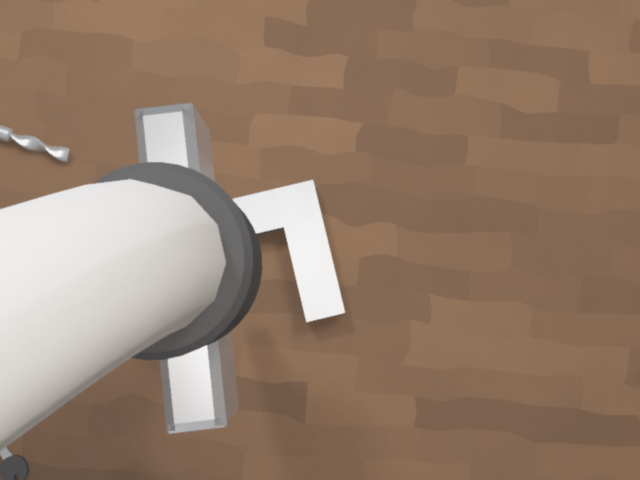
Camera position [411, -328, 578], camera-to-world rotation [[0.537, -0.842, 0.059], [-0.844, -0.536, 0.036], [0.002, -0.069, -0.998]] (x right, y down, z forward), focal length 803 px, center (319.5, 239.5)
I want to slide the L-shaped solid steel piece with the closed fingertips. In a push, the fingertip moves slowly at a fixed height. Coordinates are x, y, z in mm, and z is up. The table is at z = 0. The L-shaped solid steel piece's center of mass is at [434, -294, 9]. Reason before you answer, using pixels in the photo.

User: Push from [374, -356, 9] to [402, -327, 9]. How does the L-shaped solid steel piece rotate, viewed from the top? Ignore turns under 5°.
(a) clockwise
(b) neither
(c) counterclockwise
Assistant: Center of mass: [295, 241]
Path: [324, 361] to [310, 304]
The line of the push goes through the center of mass.
That leaves almost no lever to turn it.
Answer: b
